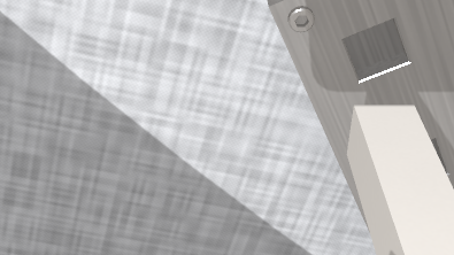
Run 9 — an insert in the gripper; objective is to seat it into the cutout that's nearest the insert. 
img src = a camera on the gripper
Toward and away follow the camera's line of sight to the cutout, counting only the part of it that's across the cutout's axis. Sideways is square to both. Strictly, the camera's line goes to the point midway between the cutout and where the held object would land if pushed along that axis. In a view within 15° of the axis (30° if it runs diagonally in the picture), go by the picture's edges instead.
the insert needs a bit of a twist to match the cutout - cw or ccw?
ccw

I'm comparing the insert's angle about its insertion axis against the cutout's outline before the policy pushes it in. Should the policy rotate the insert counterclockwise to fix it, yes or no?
Yes.

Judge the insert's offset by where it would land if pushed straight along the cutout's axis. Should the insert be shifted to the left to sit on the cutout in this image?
No
